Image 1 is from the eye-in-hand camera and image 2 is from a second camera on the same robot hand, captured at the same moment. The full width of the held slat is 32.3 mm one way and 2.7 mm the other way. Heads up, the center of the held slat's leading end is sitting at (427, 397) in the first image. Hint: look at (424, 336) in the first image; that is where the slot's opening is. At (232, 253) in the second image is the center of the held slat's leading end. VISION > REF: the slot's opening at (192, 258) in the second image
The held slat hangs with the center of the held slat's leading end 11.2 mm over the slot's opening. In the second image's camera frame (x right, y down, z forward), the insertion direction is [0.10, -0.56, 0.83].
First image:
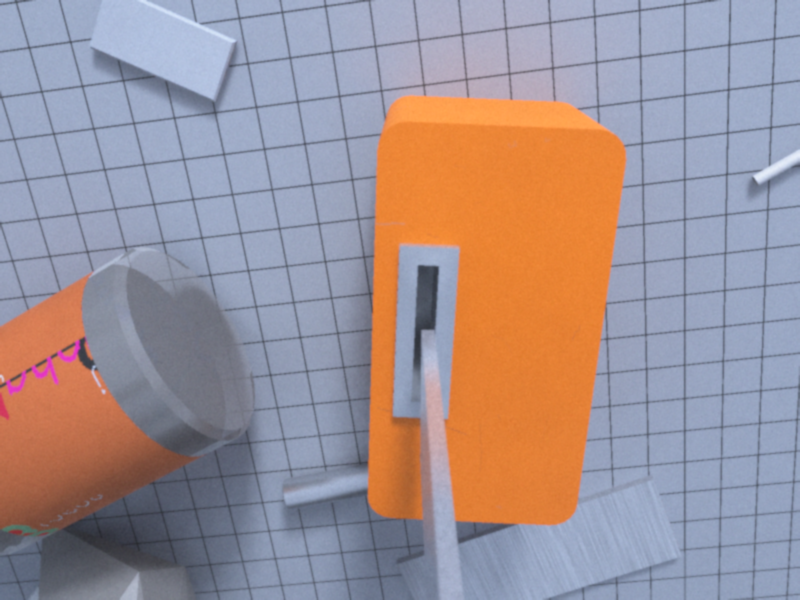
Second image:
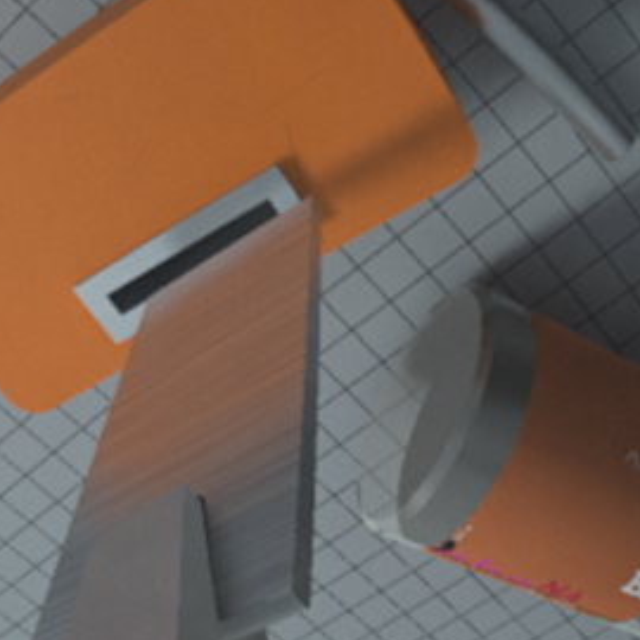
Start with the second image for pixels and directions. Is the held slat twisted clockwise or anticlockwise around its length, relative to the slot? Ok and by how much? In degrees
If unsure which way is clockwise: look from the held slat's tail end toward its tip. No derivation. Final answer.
2° anticlockwise

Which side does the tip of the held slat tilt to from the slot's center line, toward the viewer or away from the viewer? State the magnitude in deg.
0°

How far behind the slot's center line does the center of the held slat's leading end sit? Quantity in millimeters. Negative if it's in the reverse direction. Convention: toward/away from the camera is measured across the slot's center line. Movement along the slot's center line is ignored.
-7.5

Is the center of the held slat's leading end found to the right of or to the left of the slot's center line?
right

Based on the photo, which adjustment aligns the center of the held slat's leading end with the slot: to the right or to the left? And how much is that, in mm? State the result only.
6.4 mm left

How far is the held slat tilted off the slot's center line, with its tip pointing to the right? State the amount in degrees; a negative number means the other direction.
1
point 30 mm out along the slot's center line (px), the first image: (425, 398)
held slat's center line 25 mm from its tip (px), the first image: (431, 458)
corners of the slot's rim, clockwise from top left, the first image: (417, 264), (439, 265), (431, 402), (411, 401)
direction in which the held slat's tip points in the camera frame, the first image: [0.00, -0.35, 0.94]
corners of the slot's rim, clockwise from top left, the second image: (105, 295), (268, 198), (284, 220), (121, 315)
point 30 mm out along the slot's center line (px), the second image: (173, 343)
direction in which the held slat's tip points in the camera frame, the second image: [0.12, -0.54, 0.83]
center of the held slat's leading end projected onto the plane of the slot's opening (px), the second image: (236, 226)
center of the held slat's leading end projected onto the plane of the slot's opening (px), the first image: (426, 374)

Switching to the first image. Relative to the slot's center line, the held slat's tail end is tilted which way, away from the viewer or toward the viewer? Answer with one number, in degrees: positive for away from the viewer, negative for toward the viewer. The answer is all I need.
-1

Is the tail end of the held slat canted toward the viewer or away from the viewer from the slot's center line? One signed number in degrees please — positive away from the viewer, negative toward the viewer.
-1
